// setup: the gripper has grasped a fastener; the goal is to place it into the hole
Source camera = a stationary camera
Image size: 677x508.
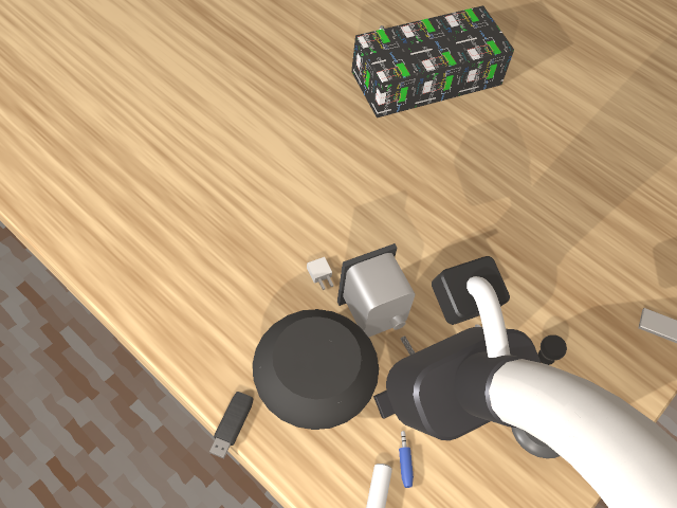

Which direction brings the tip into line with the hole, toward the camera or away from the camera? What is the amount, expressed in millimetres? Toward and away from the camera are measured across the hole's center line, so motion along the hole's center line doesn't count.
Hard to tell from this view: somewhere between 3 mm toward and 9 mm away. A closer look or another angle would help.

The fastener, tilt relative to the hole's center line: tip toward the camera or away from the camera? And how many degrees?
Unclear from this view: somewhere between 35 degrees toward and 5 degrees away. A closer look or another angle would help.

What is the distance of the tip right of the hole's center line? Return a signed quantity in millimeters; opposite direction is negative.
-2

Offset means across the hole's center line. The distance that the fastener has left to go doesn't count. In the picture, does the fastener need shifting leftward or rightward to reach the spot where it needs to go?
It needs shifting rightward.
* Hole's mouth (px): (399, 326)
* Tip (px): (402, 337)
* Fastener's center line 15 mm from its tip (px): (411, 352)
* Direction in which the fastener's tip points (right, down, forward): [-0.45, -0.77, 0.46]
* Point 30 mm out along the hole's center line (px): (416, 357)
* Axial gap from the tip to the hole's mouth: 10 mm
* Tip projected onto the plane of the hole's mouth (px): (397, 326)
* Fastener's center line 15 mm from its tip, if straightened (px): (411, 353)
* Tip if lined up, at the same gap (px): (405, 336)
